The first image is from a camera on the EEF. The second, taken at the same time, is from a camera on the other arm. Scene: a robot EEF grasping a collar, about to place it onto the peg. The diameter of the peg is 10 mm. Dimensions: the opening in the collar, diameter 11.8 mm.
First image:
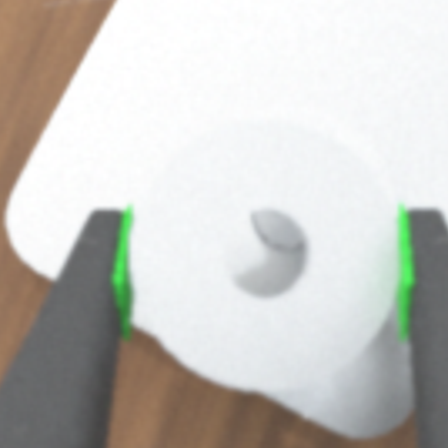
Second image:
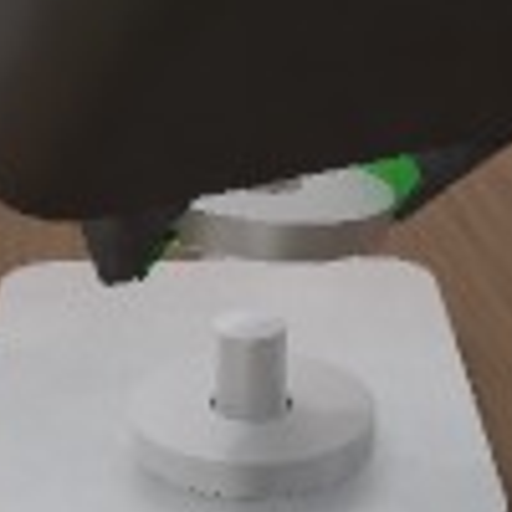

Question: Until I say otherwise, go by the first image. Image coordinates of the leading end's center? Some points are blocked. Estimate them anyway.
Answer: (262, 255)
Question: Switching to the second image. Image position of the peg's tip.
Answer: (250, 324)
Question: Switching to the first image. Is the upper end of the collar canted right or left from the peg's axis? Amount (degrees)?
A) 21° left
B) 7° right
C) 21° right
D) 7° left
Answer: B
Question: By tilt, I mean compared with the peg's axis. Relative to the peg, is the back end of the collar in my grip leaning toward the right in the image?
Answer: Yes
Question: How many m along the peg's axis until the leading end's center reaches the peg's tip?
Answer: 0.0190 m
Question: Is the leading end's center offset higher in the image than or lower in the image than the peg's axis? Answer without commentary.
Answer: lower
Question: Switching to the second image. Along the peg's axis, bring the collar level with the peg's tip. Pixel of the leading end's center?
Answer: (256, 347)
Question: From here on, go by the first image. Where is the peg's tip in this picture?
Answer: (286, 211)
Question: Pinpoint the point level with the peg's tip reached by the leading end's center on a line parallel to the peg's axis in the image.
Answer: (266, 258)
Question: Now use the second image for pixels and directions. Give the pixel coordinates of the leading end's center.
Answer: (255, 218)
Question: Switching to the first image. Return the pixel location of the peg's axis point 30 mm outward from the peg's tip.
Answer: (285, 196)
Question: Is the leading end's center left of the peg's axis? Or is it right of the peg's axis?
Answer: left
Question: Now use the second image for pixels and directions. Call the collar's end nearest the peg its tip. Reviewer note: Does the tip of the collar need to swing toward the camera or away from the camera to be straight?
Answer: The tip needs to swing 4° away from the camera.
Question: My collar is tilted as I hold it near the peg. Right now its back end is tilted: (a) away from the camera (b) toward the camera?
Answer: a
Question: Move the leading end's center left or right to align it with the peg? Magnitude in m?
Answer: 0.0008 m left
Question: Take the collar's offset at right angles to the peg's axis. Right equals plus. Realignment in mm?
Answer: -0.8 mm
